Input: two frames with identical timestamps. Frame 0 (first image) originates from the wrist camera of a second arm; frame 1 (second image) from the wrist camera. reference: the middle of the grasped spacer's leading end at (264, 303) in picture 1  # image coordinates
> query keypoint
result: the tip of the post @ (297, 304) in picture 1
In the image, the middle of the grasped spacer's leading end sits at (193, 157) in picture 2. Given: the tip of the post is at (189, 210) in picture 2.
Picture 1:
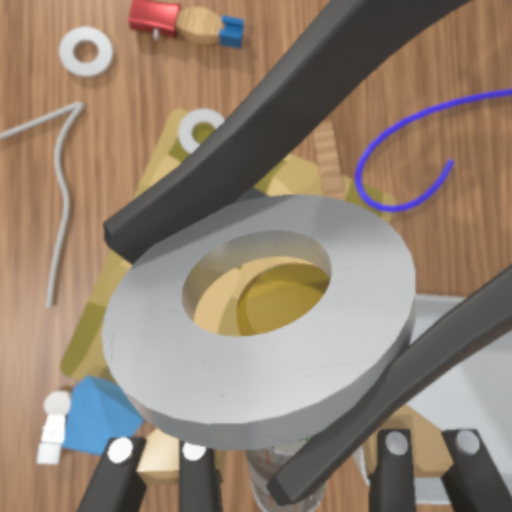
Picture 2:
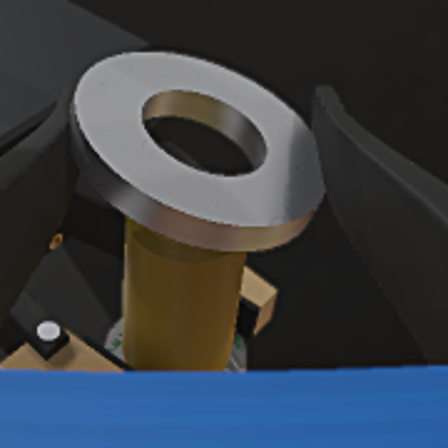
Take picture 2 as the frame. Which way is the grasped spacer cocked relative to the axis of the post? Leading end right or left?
left
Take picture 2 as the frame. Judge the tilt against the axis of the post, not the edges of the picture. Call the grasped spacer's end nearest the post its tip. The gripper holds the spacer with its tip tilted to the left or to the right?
The tip is tilted to the left.
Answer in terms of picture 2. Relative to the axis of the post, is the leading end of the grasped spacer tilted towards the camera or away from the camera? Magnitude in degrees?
2° towards
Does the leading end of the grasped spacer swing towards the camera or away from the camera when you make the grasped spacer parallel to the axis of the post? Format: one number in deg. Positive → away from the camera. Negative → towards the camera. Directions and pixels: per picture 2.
2
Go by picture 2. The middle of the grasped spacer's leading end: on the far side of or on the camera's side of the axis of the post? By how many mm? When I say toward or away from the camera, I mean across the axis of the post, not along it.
7.0 mm to the far side
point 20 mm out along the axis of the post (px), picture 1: (300, 230)
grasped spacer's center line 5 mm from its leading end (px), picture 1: (257, 281)
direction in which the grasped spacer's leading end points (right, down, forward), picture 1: [0.17, 0.81, 0.56]
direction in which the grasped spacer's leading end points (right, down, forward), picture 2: [-0.33, 0.80, 0.51]
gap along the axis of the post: 6.6 mm
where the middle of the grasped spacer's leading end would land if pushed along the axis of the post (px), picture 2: (190, 185)
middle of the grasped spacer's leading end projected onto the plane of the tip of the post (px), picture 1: (265, 323)
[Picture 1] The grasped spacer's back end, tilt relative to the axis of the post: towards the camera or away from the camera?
away
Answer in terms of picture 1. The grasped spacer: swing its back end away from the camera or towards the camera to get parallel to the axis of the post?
towards
